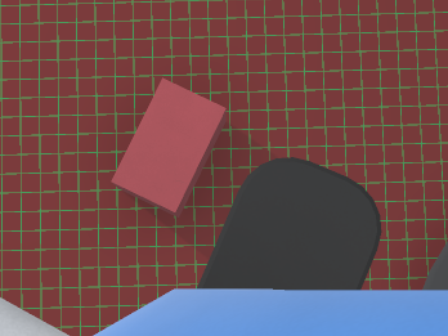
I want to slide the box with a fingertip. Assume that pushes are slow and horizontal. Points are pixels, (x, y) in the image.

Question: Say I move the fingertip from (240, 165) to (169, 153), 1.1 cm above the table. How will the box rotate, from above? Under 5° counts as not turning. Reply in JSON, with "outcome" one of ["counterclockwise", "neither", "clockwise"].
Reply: {"outcome": "neither"}

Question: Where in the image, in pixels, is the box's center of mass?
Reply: (171, 150)
